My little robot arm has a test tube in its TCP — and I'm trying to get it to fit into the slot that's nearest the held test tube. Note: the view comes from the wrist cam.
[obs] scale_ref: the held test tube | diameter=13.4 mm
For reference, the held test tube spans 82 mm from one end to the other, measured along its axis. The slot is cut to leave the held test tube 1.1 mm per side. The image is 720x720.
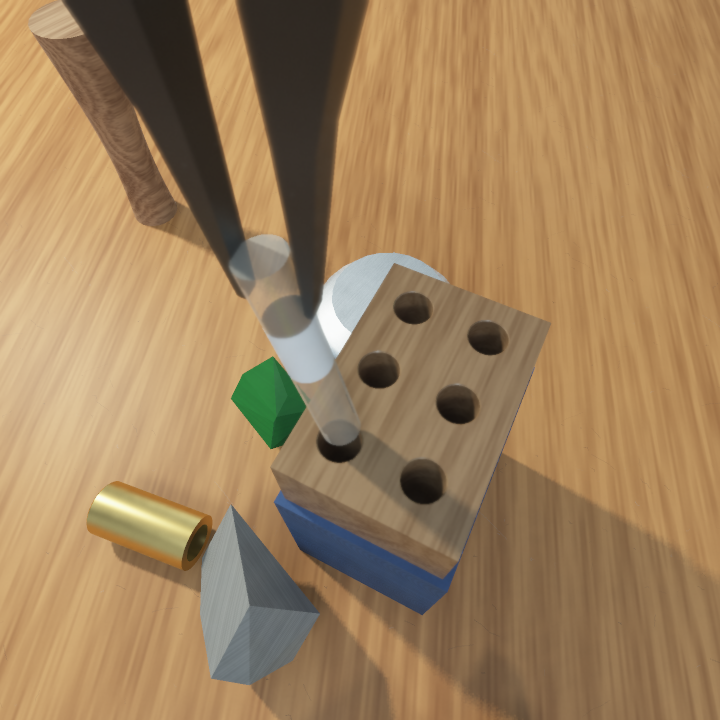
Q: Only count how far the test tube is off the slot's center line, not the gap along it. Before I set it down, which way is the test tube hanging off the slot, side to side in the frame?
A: Right
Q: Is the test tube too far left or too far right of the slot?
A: right
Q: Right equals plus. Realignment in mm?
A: -1 mm
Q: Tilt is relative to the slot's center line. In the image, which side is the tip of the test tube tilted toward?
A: Right
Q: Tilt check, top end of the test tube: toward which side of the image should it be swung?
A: Right
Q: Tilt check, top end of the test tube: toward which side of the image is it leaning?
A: Left
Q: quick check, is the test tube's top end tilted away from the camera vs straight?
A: yes
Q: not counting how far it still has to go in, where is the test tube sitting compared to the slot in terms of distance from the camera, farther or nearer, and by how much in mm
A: farther, 2 mm
